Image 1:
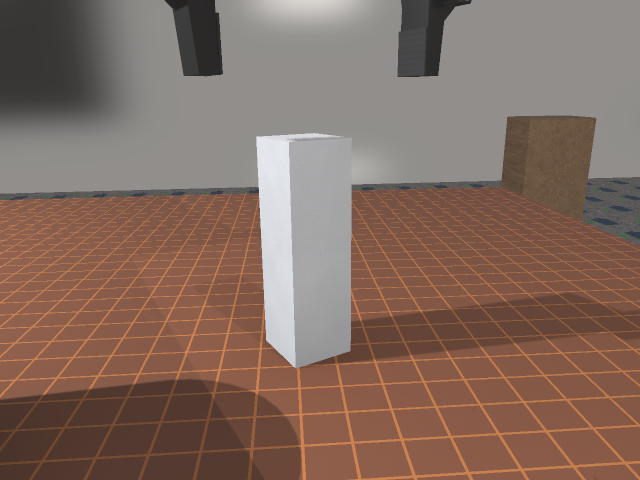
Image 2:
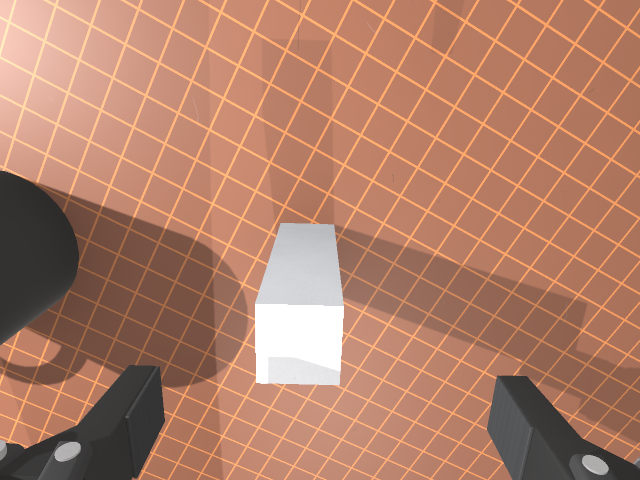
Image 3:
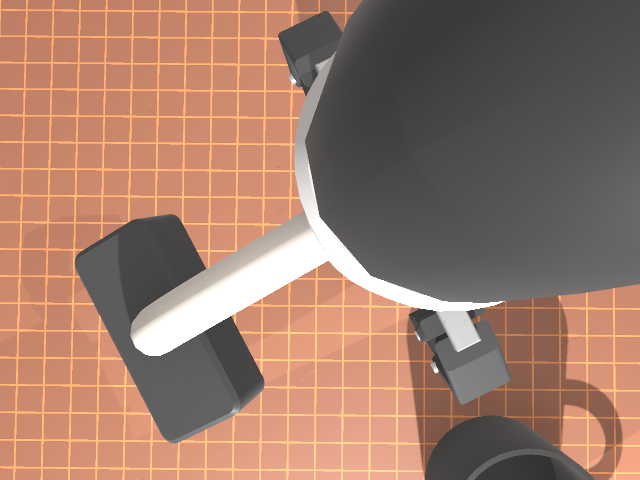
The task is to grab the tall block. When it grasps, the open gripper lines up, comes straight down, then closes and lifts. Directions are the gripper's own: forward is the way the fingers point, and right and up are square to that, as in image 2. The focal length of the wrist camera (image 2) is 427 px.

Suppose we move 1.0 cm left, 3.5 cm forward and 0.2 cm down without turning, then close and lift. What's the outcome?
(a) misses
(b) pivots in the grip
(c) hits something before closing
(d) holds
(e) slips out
d
